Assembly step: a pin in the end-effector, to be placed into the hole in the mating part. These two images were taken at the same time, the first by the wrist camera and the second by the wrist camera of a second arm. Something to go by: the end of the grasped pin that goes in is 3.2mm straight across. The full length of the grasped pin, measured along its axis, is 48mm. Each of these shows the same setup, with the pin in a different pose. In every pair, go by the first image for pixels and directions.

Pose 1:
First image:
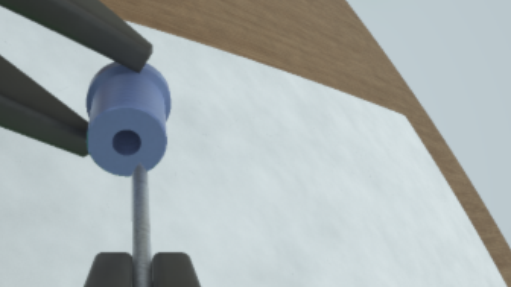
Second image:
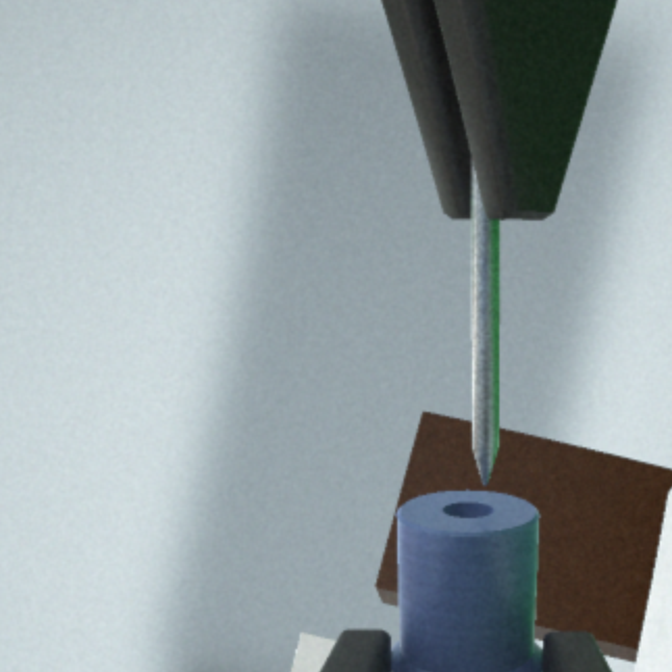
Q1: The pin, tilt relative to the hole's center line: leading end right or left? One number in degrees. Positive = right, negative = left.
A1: -1

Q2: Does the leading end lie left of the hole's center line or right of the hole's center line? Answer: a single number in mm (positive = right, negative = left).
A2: 2.8
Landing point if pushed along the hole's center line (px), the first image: (139, 159)

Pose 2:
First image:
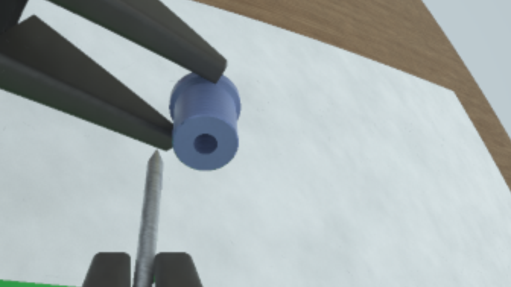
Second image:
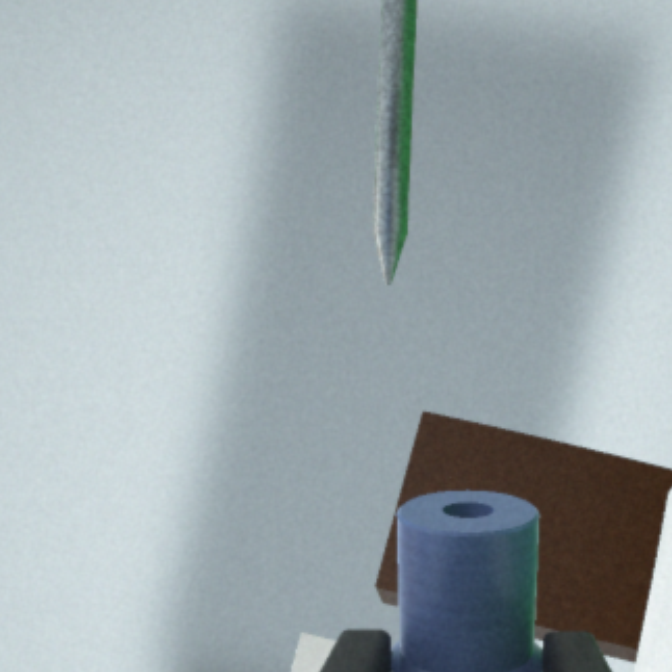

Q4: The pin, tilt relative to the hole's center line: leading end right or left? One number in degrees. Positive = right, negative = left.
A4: 0

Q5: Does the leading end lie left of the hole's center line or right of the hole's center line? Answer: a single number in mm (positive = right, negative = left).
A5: -10.6
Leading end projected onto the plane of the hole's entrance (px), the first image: (163, 91)

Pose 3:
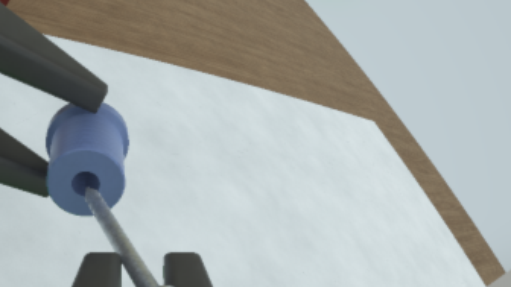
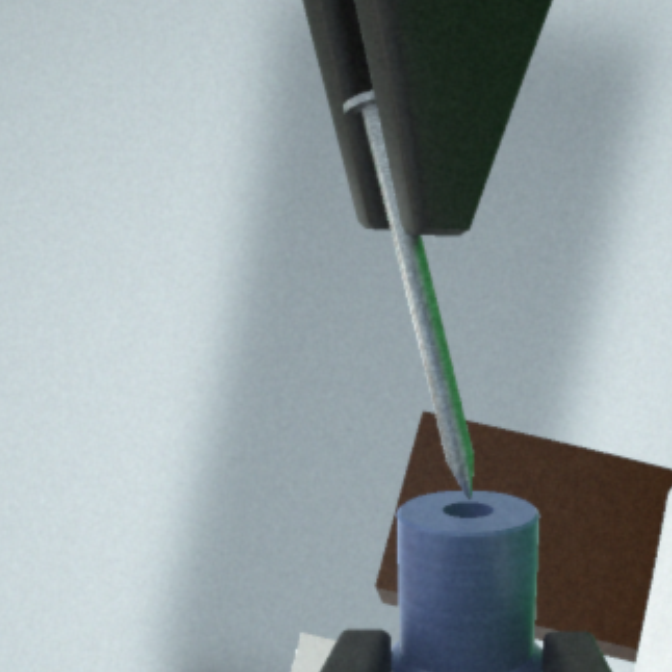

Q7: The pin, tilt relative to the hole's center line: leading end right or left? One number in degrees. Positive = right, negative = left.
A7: -13

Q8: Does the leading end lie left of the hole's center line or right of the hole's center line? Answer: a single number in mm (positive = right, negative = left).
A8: 0.3
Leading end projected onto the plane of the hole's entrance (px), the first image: (87, 185)
